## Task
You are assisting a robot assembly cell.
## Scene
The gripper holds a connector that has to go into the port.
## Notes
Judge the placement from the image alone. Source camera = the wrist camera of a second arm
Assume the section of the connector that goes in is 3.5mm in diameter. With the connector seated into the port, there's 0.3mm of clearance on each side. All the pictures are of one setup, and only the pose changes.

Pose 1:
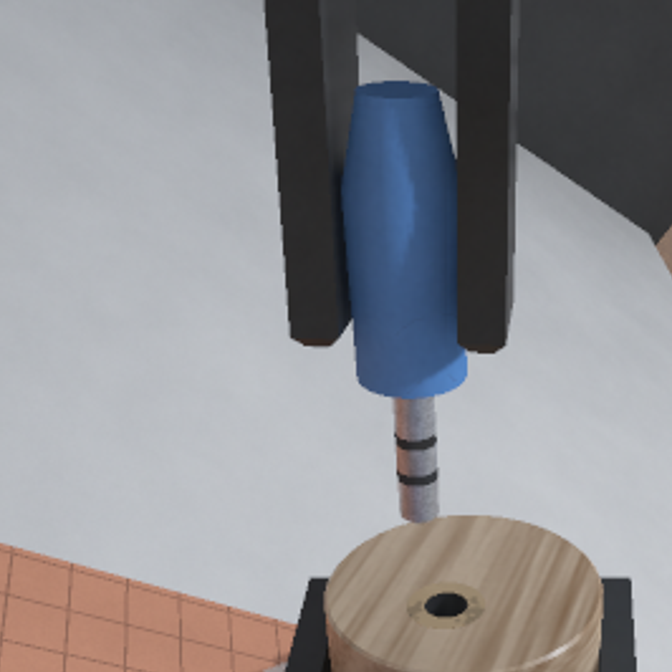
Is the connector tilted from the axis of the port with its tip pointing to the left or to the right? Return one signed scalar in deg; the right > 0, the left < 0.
0

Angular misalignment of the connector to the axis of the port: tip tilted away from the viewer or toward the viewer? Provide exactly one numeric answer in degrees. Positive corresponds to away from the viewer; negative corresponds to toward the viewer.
1

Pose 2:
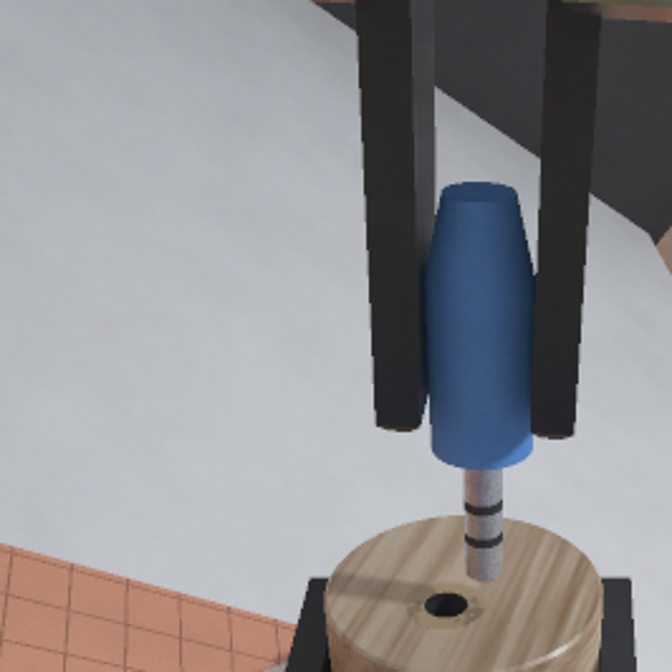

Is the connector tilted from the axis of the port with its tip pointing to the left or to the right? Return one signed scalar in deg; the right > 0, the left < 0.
0

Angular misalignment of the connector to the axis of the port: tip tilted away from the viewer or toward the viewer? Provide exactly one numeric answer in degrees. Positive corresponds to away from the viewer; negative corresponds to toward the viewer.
0

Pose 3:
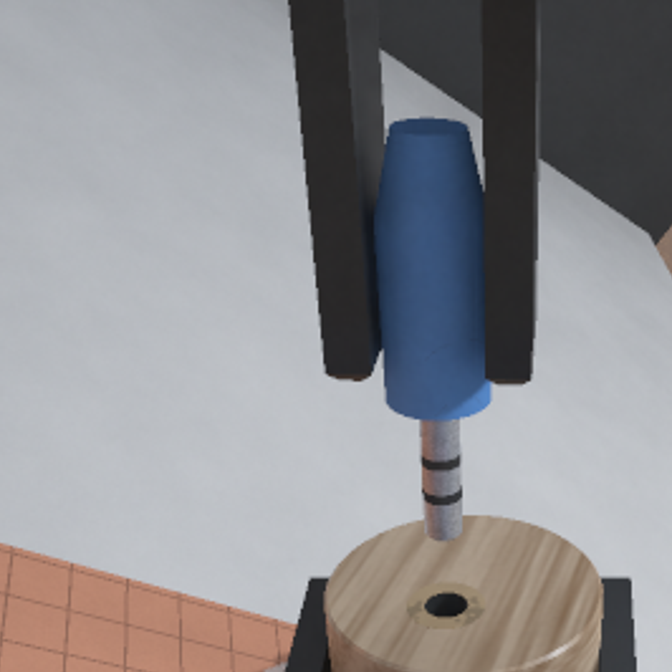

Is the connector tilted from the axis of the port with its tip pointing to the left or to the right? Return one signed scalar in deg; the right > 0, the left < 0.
0

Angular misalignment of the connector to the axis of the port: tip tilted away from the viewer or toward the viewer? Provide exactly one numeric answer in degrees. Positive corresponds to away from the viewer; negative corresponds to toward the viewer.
0
